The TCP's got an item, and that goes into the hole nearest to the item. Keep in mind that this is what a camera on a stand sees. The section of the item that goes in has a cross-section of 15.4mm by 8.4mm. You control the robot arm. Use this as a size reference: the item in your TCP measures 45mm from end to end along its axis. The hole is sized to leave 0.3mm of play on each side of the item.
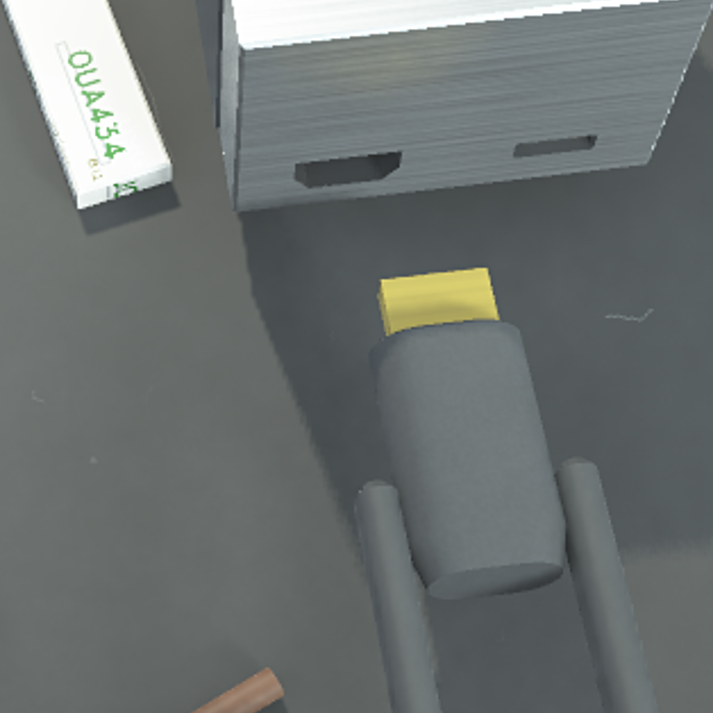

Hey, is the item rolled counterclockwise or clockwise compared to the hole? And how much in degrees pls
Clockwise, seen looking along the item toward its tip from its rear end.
0 deg
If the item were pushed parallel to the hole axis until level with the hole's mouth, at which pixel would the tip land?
(406, 165)
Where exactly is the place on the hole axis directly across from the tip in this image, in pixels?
(369, 291)
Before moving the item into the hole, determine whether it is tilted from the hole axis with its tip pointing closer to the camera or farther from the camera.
Farther
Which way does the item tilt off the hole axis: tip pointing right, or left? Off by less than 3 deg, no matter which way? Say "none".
none
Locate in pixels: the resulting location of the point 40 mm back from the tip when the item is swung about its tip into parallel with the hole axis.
(485, 552)
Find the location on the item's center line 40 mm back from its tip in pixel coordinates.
(487, 546)
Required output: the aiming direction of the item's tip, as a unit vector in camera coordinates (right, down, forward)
[-0.09, -0.84, 0.53]
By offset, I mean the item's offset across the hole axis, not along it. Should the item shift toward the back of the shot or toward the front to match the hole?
Toward the front
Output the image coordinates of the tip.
(430, 286)
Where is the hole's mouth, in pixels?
(347, 170)
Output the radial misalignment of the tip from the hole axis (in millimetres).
9.0 mm
